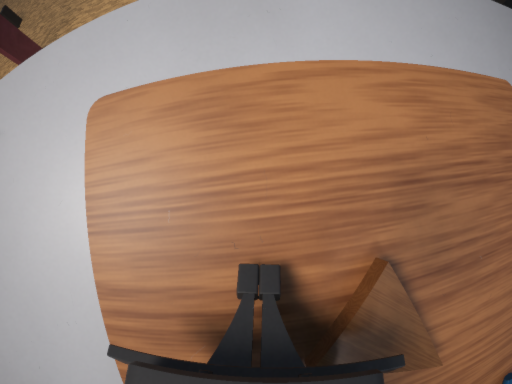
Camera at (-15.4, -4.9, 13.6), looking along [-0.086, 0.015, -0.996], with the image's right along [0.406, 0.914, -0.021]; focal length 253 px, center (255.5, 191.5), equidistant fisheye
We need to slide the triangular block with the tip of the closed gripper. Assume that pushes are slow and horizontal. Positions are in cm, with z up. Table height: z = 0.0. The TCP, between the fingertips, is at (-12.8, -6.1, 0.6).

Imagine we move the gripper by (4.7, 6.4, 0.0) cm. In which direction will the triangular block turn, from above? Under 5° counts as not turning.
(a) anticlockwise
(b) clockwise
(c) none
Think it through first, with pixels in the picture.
The push goes from (259, 268) to (393, 289).
In the picture, it goes mostly right.
The center of mass is at (382, 335).
The push's line passes above the center of mass.
Pushing right, above the center of mass, turns it clockwise.
Answer: b

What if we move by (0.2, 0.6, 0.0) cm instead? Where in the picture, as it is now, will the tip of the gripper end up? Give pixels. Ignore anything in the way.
(271, 267)

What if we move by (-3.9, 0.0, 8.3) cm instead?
(173, 174)

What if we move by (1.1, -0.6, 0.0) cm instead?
(258, 290)

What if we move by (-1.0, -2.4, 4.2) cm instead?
(187, 290)
